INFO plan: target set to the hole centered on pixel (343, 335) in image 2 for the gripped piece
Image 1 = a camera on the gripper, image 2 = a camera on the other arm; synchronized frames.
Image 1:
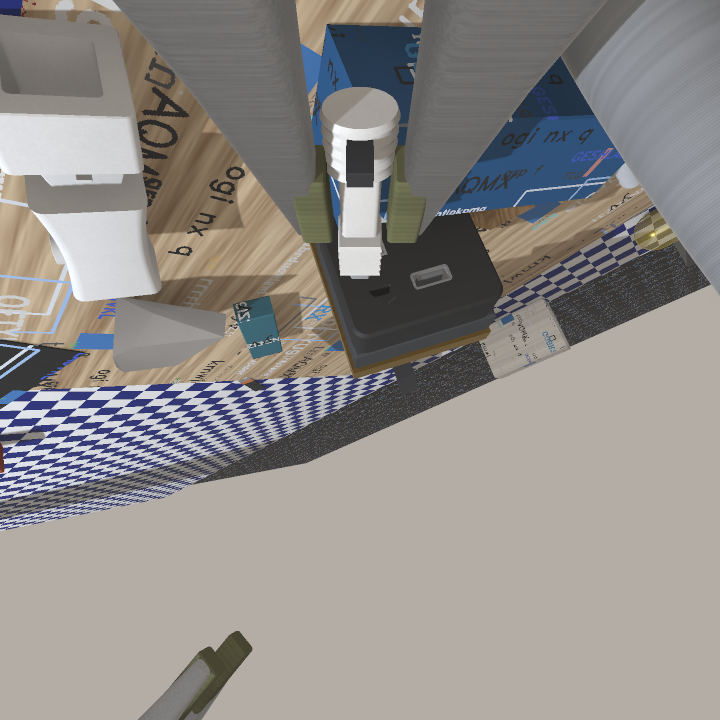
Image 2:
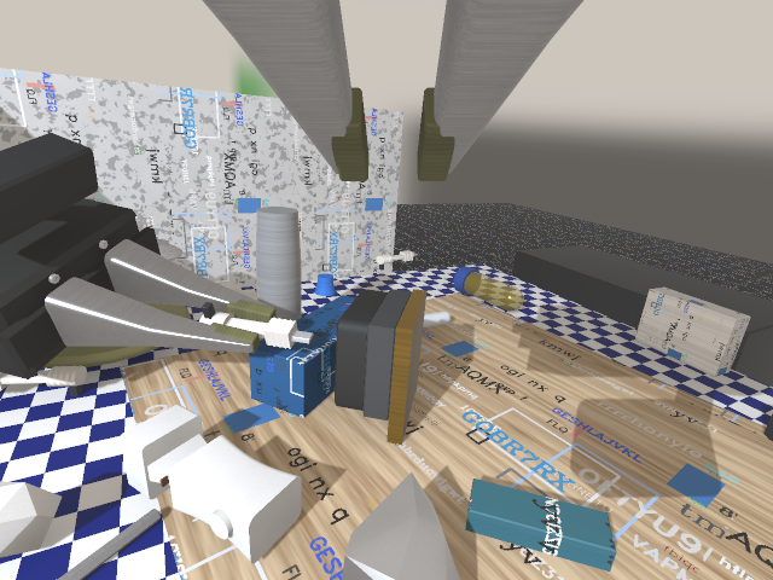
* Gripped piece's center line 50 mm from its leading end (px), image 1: [360, 157]
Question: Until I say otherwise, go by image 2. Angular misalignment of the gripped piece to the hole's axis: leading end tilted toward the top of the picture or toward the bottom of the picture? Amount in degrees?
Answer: 0°
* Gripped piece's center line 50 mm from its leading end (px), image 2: [225, 324]
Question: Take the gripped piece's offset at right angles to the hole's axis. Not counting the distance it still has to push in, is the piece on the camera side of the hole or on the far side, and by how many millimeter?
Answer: On the camera side, 6.7 mm.
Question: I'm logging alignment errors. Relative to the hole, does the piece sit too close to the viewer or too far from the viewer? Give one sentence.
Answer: It sits too close to the viewer.
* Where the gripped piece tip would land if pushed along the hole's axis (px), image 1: [360, 297]
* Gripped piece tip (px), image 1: [360, 275]
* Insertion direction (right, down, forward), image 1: [0.00, 0.31, 0.95]
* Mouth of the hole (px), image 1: [380, 291]
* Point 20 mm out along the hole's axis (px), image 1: [383, 261]
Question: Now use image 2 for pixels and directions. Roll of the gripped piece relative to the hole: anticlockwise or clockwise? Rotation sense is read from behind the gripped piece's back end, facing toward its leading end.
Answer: Clockwise
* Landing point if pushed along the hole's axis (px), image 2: [338, 341]
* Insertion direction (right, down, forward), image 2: [0.98, 0.13, -0.15]
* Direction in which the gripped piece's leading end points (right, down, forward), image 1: [0.00, 0.30, 0.95]
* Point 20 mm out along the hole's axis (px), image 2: [308, 330]
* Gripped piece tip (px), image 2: [311, 337]
